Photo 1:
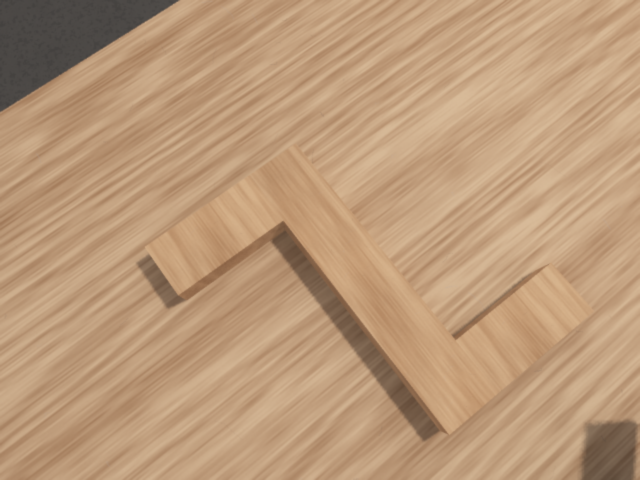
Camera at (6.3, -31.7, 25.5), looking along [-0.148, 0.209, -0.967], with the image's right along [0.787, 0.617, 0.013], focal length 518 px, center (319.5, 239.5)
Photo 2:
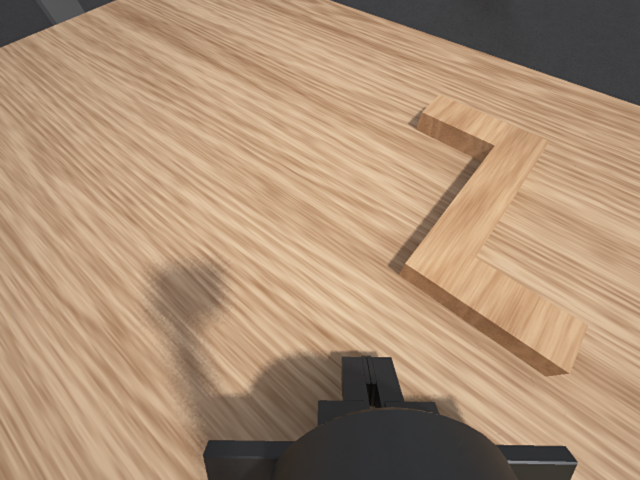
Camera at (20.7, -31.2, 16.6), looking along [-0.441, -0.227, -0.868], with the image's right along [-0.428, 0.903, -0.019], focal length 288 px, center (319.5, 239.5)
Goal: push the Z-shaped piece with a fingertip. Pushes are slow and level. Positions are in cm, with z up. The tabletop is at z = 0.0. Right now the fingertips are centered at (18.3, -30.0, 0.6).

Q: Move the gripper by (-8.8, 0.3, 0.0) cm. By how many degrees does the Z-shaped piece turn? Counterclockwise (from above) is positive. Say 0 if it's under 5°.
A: -7
